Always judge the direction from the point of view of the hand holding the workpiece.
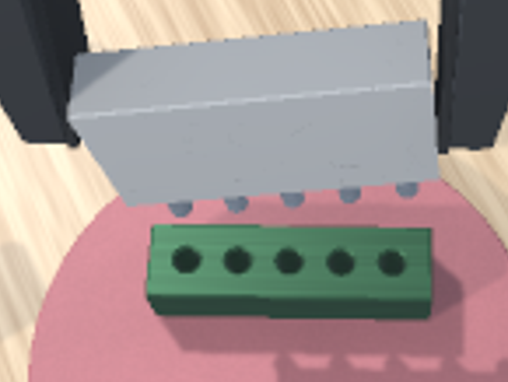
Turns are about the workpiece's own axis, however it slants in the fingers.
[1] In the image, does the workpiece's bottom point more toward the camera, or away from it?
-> Away

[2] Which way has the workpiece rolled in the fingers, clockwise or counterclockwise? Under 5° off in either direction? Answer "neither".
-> neither
